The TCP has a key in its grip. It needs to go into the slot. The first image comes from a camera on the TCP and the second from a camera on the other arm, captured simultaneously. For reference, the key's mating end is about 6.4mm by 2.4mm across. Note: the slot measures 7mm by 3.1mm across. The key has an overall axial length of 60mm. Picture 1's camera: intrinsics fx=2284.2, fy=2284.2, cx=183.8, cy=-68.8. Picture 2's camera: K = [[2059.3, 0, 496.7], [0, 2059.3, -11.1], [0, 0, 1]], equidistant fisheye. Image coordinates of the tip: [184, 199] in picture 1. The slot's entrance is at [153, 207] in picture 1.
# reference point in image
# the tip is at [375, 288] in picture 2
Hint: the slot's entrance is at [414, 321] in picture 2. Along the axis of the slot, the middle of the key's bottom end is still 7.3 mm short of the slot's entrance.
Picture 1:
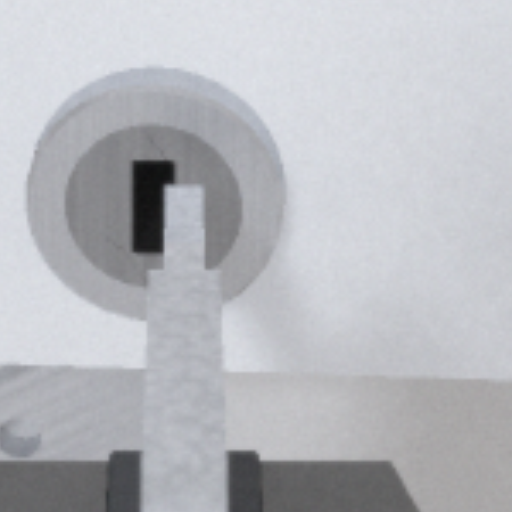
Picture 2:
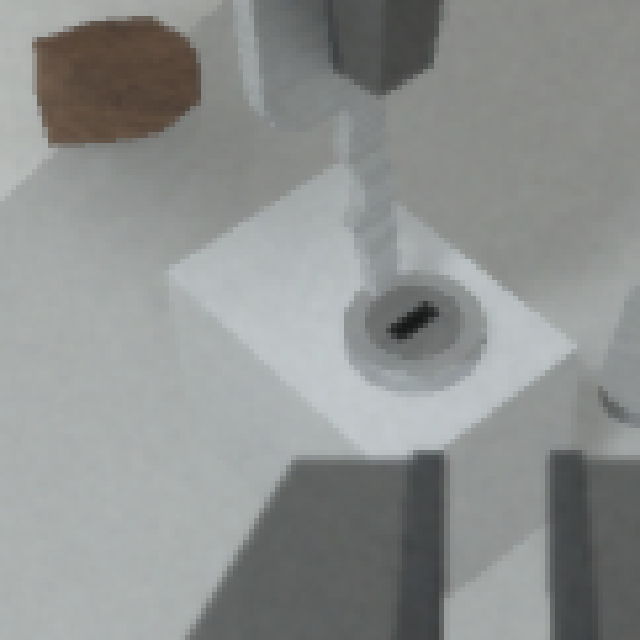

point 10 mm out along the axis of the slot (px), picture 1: [141, 271]
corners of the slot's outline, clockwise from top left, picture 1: [130, 159], [175, 161], [175, 254], [131, 252]
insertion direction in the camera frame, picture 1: [0.07, -0.30, 0.95]
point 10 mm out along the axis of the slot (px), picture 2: [412, 268]
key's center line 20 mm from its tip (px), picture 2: [363, 168]
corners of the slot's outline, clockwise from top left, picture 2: [385, 329], [426, 300], [443, 314], [401, 343]
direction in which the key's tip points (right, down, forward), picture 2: [0.03, 0.79, 0.61]
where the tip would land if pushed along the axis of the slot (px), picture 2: [376, 326]
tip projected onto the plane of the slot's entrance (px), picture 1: [191, 155]
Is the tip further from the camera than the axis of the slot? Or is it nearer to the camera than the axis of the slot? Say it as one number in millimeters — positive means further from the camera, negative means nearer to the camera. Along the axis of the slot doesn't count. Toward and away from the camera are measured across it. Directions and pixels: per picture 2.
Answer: -1
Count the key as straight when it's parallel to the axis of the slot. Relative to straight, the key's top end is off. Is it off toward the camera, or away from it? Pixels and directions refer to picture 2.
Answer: away
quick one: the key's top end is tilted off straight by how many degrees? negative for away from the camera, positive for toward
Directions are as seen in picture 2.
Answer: -3.1°
